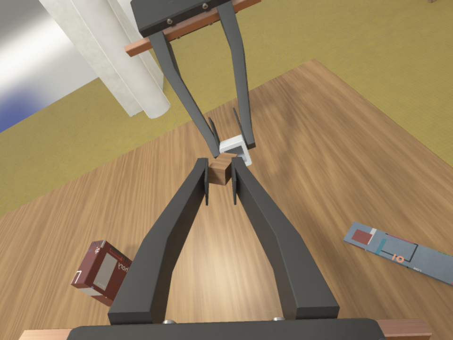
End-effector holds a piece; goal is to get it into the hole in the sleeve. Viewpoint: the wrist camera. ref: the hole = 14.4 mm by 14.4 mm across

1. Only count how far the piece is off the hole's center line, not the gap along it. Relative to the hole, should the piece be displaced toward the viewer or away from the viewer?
Toward the viewer

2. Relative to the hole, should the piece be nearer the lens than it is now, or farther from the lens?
Nearer

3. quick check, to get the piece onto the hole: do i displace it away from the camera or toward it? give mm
toward the camera, 1.4 mm

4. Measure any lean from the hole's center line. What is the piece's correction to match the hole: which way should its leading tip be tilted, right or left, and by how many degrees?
Left, 21.0 degrees

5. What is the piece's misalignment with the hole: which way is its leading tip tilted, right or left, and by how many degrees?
Right, 21.0 degrees

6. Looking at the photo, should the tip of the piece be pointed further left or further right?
It should be pointed further left.

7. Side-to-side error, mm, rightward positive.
-5.1 mm

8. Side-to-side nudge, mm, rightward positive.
5.1 mm

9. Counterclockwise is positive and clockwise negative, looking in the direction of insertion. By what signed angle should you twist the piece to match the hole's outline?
+21.0°

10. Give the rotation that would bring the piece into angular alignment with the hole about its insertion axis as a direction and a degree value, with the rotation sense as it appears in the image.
anticlockwise 21.0 deg

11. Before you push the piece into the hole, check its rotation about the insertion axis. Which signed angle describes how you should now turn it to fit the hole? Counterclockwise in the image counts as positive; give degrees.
+21.0°

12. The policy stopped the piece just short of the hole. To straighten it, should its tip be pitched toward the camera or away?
Its tip should be pitched away from the camera.

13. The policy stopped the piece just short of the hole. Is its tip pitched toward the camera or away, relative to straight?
Its tip is pitched toward the camera.

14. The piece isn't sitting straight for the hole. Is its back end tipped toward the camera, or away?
Away
